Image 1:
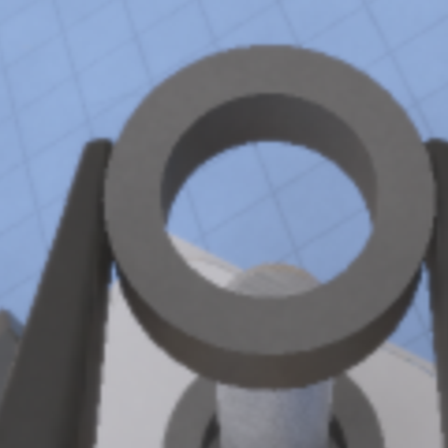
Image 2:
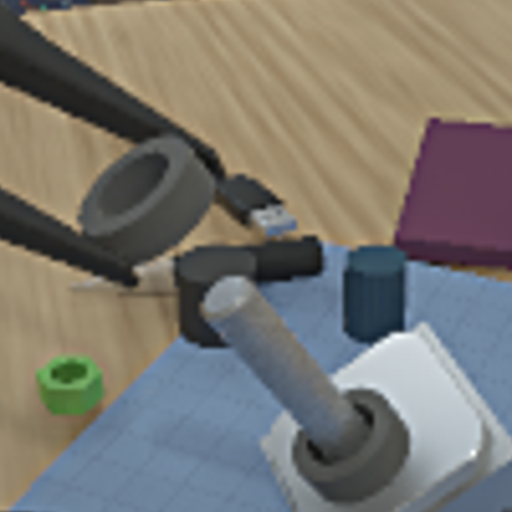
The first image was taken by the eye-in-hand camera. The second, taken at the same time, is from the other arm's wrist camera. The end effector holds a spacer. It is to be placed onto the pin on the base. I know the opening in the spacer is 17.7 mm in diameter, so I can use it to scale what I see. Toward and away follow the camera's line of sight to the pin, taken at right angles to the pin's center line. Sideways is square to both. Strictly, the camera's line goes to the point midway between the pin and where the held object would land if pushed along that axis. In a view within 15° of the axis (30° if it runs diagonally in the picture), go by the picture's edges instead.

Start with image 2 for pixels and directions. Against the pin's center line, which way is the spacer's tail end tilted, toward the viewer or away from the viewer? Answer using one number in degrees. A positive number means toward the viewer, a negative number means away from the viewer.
0
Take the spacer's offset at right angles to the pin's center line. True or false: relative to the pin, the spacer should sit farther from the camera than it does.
False
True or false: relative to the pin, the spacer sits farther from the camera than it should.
True
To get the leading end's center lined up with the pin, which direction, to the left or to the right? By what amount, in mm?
0.4 mm left
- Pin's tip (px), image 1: (275, 319)
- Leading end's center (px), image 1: (269, 237)
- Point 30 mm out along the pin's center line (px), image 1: (276, 200)
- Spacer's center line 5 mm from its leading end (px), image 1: (269, 215)
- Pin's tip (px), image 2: (223, 294)
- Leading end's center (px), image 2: (160, 218)
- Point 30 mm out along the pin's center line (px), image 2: (140, 197)
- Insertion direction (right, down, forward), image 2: [0.55, 0.62, 0.56]
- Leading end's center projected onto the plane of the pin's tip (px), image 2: (223, 292)
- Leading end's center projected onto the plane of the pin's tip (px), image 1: (269, 324)
